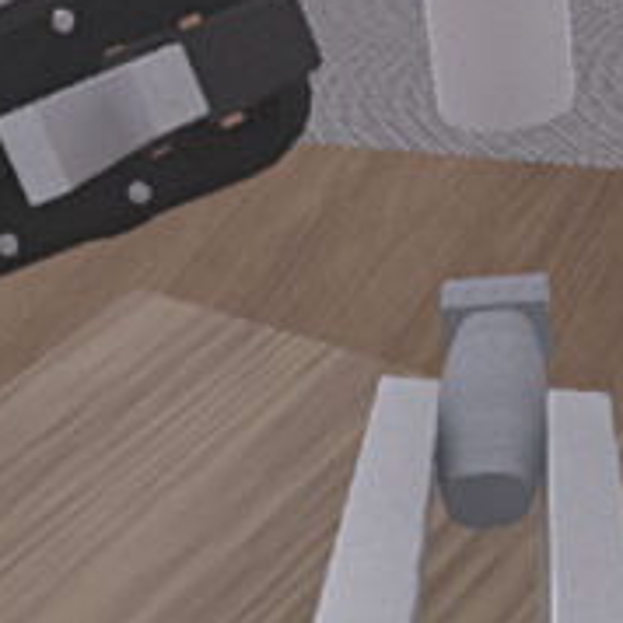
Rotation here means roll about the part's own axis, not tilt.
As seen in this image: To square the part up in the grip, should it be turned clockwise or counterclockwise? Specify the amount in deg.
9 degrees clockwise

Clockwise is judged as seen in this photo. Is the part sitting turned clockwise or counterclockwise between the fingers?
counterclockwise

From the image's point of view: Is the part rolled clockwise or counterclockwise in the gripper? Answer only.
counterclockwise
